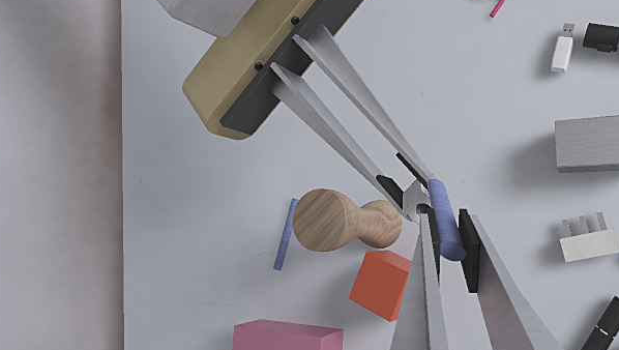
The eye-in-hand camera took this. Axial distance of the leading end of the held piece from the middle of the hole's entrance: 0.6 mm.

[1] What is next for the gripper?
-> Twist the held piece 16.9° clockwise, as seen from its back end. Shift the held piece 7.1 mm left and 11.2 mm farther from the camera. Then push it straight in.

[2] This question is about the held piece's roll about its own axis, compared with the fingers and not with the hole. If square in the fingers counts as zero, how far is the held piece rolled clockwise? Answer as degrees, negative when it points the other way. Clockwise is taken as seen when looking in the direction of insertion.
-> +24.4
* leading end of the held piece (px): [436, 185]
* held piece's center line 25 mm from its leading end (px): [440, 203]
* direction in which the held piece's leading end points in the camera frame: [0.00, -0.22, 0.98]
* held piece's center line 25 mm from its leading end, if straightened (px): [441, 205]
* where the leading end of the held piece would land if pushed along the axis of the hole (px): [436, 185]
